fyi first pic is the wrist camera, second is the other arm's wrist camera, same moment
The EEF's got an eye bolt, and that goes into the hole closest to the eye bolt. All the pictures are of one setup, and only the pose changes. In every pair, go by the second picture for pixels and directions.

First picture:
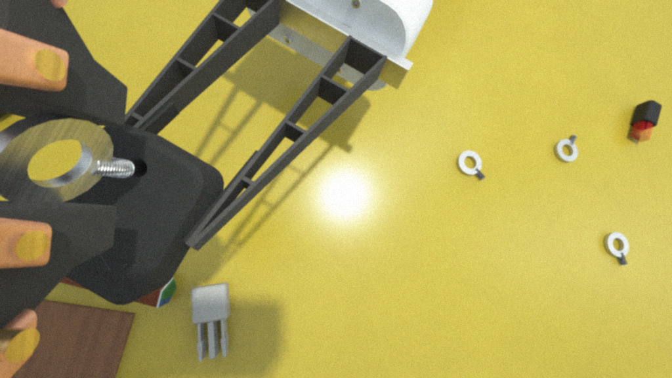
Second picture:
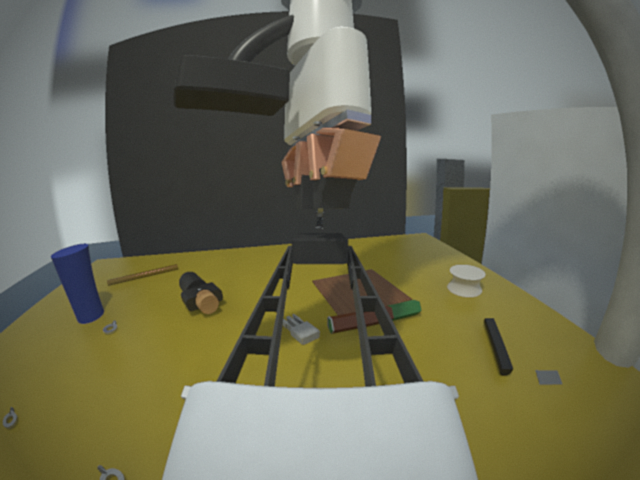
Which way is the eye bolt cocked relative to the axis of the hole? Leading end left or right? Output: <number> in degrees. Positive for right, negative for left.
-3

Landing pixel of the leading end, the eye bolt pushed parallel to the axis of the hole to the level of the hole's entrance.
(319, 237)

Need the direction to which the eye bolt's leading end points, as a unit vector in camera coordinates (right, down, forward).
[-0.05, 1.00, 0.08]

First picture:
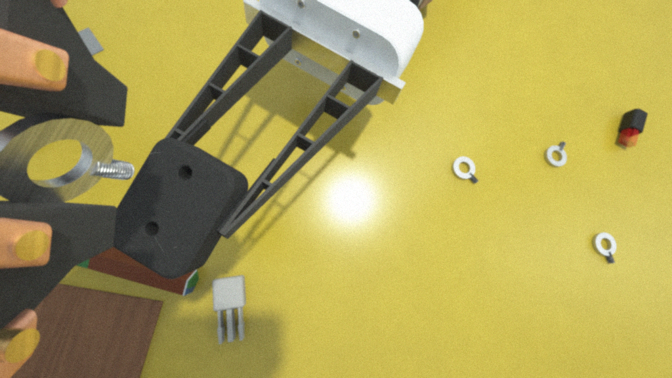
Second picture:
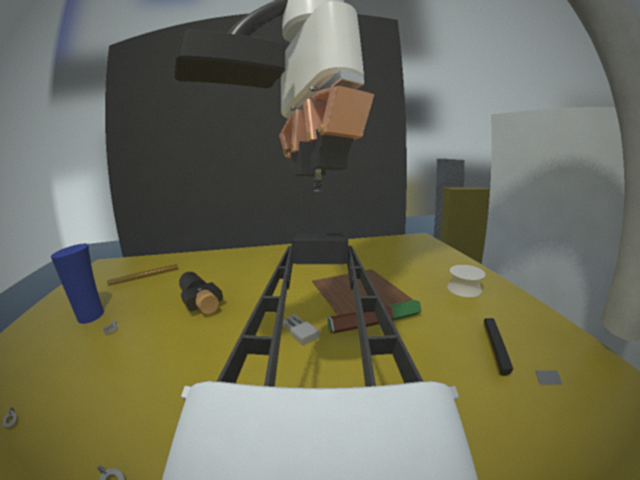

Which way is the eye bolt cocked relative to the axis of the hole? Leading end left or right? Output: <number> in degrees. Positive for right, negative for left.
-2

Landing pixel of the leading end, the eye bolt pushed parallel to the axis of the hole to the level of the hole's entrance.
(317, 236)

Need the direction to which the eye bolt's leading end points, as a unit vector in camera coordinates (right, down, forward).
[-0.04, 0.99, 0.10]

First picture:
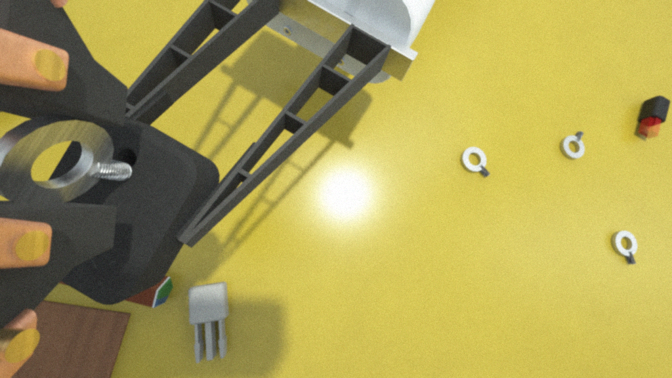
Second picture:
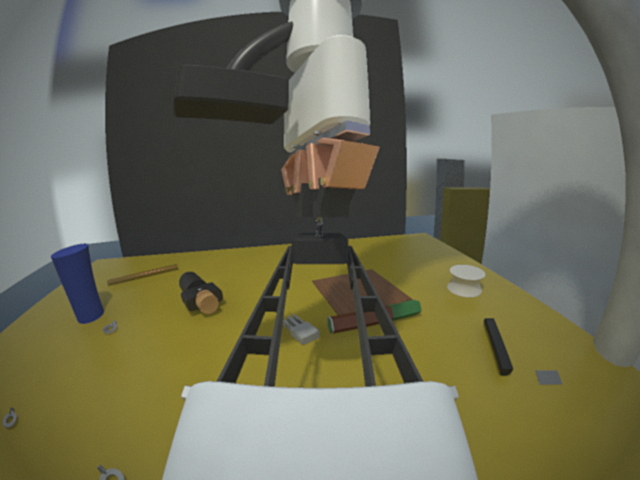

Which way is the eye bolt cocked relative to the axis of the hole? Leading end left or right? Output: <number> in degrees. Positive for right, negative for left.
0

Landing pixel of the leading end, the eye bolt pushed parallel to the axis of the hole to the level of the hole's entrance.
(319, 236)

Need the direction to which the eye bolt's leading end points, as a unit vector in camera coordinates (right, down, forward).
[0.00, 0.99, 0.14]
